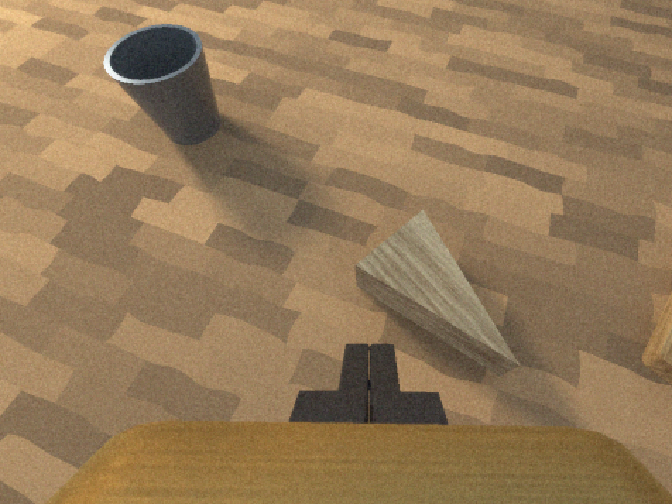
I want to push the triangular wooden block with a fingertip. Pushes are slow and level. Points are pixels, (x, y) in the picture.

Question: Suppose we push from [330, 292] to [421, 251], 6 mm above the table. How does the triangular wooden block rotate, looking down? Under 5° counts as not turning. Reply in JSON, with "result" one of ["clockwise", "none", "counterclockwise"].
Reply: {"result": "clockwise"}

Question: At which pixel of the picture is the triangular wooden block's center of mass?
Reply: [424, 284]
